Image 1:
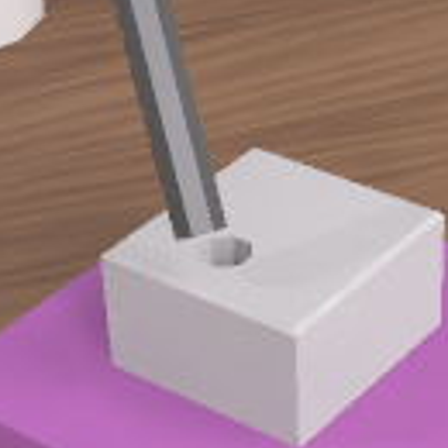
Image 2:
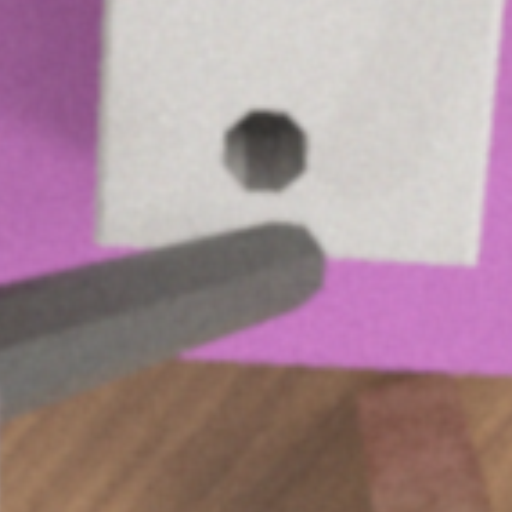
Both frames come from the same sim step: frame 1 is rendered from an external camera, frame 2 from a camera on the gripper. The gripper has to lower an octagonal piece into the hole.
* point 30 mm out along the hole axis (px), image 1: [216, 116]
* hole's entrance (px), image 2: [265, 151]
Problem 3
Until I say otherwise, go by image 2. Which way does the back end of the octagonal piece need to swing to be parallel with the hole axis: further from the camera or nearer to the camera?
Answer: further
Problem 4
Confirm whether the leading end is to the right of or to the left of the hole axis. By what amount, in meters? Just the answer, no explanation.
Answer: right, 0.002 m
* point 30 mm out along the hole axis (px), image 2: [268, 242]
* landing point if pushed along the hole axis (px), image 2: [284, 230]
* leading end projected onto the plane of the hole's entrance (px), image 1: [204, 280]
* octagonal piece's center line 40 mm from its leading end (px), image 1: [146, 21]
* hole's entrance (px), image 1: [224, 251]
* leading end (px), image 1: [200, 232]
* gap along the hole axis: 0.011 m
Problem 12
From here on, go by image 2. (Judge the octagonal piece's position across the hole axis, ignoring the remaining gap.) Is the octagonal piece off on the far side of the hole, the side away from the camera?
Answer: Yes
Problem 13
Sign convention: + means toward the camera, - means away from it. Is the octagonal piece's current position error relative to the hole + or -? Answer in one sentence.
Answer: The error is -.
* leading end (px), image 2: [286, 264]
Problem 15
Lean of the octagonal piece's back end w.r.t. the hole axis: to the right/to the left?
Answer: left
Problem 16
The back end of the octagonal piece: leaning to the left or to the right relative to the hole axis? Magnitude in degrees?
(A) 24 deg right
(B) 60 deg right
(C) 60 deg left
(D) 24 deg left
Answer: D
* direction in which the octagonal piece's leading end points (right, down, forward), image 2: [0.39, 0.04, 0.92]
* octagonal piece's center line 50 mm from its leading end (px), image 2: [62, 332]
